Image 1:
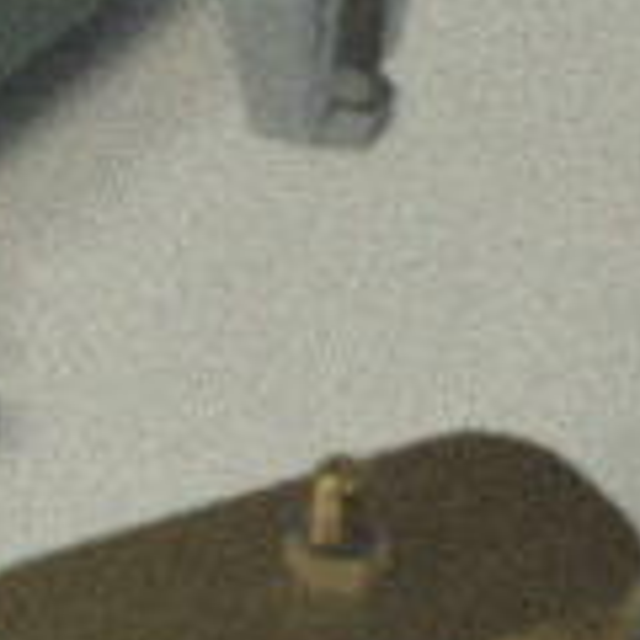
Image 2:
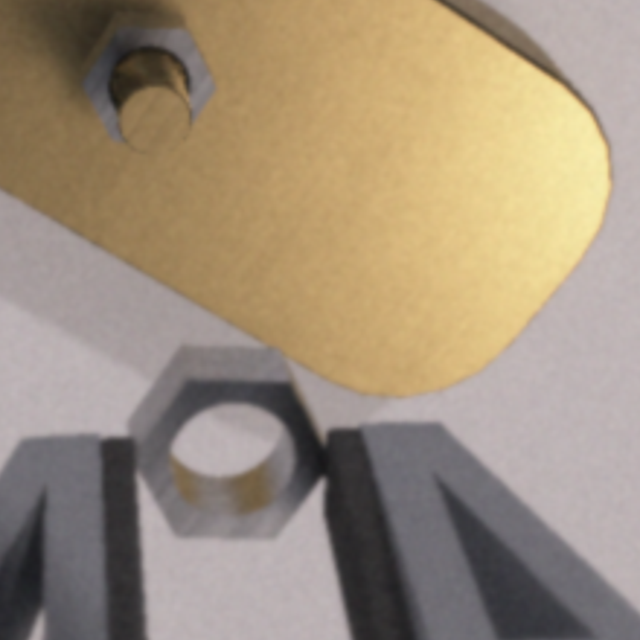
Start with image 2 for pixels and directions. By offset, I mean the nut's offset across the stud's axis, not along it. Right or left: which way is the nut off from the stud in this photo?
It's off to the right.

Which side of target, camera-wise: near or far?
Far.

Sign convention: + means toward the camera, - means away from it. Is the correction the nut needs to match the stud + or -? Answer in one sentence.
The correction is +.

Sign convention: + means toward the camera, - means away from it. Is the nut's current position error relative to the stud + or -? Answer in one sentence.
The error is -.
